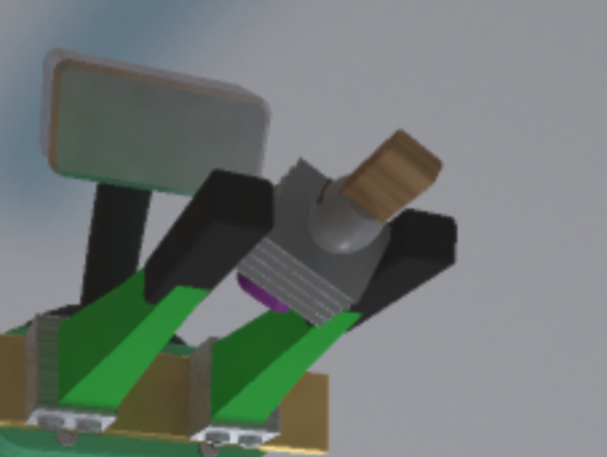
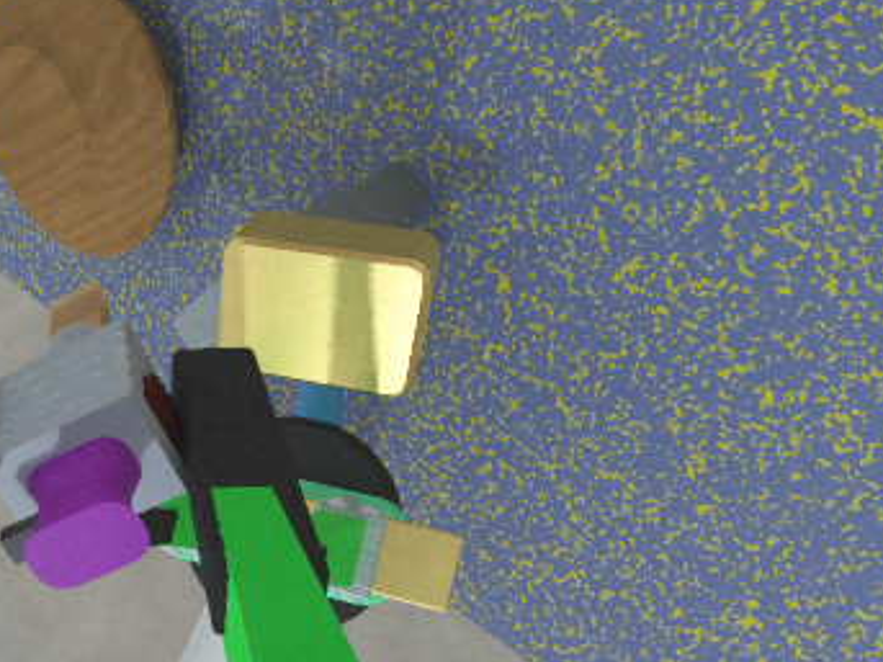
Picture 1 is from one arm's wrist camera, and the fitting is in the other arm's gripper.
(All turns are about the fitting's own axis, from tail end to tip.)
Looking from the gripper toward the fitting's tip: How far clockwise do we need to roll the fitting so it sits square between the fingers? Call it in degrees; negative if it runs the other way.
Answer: 26.9
